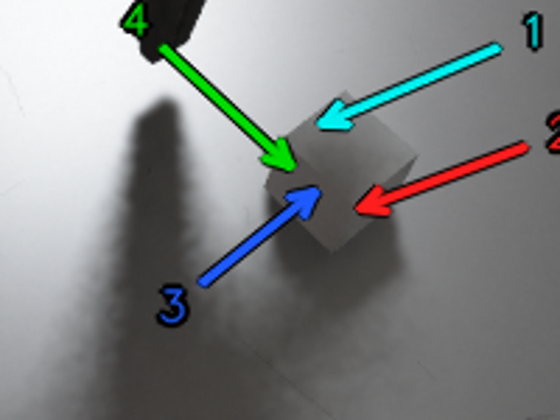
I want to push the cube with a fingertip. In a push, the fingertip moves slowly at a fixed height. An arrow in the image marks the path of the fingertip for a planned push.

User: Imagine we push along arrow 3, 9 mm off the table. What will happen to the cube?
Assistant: It slides along with almost no turn.
